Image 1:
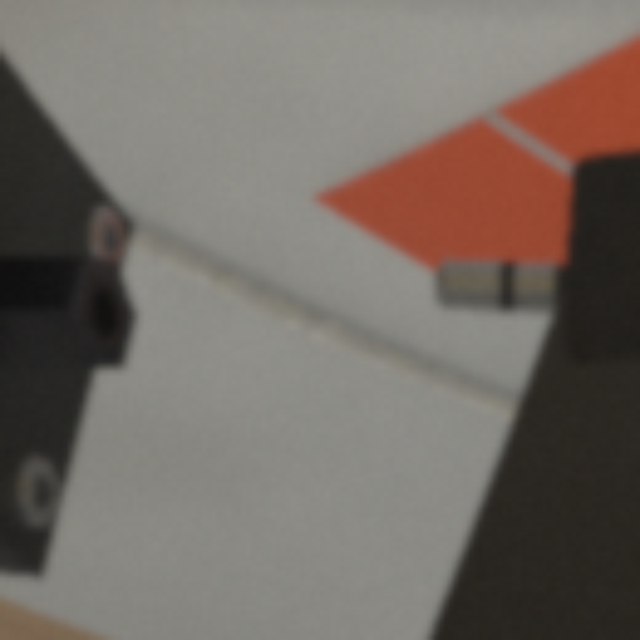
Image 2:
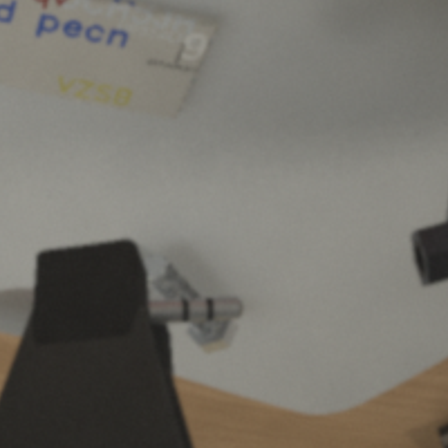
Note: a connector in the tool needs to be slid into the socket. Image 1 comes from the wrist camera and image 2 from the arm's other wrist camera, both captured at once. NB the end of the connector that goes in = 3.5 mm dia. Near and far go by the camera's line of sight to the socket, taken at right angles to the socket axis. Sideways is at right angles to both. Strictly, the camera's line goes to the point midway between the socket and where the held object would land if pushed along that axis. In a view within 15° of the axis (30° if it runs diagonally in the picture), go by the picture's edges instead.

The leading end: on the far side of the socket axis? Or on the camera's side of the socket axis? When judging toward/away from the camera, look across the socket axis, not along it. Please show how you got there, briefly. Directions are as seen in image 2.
Image 2: leading end at (241, 307), socket at (419, 258)
Image 1: leading end at (437, 284), socket at (103, 313)
Let g be the gap along the axis, d the offset away from image 2's camera, and s the offset downward in image 2
s ≈ 1.0 mm
In image 2 it looks 26.3 mm out along the axis: 0.98 g + 0.19 d = 26.3
In image 1 it looks -1.2 mm across the axis (down is positive): -0.9 d + 0.44 s = -1.2
Solving: g = 26.5 mm, d = 1.8 mm
Final answer: far side
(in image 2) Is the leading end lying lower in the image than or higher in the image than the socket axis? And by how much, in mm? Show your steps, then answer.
Leading end at (241, 307), socket at (419, 258)
Gap along the axis ≈ 26.4 mm
Pushed straight in, it lands at (418, 266)
Its miss has a component of 6.9 px down in the image
Scale that way ≈ 6.58 px/mm
Offset = 6.9 / 6.58 = 1.0 mm
Final answer: 1.0 mm lower
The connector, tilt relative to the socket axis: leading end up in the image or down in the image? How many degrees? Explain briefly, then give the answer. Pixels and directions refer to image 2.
Leading end at (241, 307)
30 mm back along its center line: (31, 312)
If it were straight, that would be at (40, 334)
The difference has a component of 22.3 px up in the image
At about 6.48 px/mm, that's 22.3 / 6.48 = 3.4 mm
Its rear end leans asin(3.4 / 30) = 7° that way, so its leading end points down in the image
Final answer: 7 deg down
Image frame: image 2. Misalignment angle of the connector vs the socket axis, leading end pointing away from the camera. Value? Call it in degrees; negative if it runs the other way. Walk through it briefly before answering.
If it were straight, the connector would be seen about 92° from end-on
It's seen about 80° from end-on
Its rear end leans 92 - 80 = 12° towards the camera, so its leading end points away from the camera
Final answer: +12
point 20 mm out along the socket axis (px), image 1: (359, 306)
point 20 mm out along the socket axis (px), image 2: (284, 291)
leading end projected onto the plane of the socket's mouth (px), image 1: (90, 297)
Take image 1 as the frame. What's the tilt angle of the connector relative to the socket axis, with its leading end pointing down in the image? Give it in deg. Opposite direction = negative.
-8
